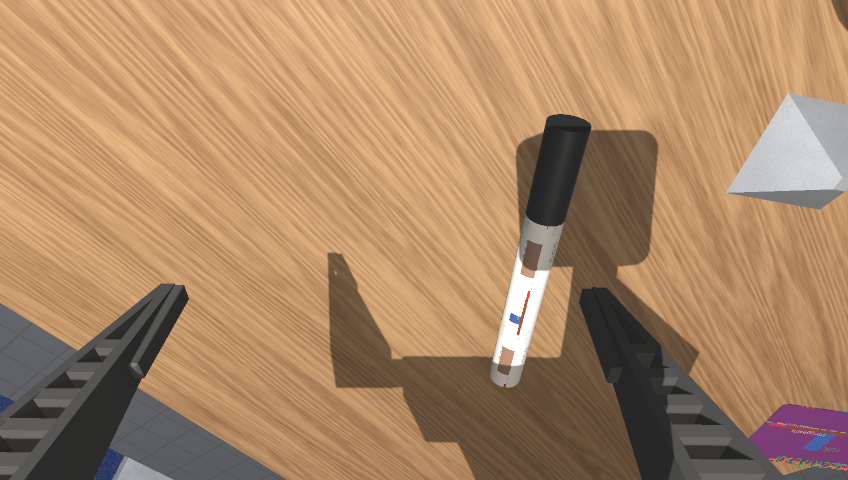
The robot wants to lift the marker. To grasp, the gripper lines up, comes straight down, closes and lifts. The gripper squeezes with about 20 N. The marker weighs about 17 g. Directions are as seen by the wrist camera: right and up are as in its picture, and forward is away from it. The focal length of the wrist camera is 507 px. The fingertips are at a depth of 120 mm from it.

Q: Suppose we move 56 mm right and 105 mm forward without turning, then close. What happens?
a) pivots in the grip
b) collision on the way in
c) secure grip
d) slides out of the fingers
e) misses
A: c

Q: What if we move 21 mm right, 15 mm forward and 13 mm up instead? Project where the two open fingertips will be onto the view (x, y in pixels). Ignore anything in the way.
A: (292, 236) and (642, 239)

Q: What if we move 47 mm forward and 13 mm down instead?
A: (254, 316) and (535, 318)

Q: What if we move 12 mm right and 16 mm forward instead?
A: (259, 285) and (605, 288)

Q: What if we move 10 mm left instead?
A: (144, 291) and (536, 294)

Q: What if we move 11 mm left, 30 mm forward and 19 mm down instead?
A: (197, 344) and (512, 347)

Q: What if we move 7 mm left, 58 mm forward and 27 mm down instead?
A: (243, 350) and (508, 352)

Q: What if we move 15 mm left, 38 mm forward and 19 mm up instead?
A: (196, 217) and (494, 219)

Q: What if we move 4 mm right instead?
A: (203, 291) and (596, 294)
